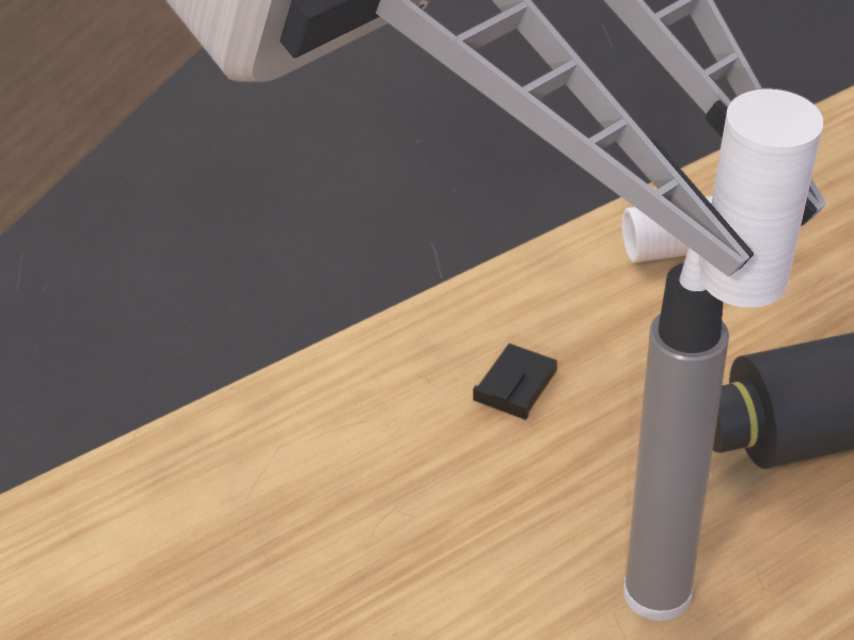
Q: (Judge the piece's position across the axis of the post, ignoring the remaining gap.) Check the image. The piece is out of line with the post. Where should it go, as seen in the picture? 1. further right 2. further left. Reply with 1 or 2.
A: 2
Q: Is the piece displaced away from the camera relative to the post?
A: No
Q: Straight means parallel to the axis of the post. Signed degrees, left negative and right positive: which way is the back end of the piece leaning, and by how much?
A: +2°
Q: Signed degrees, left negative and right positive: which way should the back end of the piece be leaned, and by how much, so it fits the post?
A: -2°
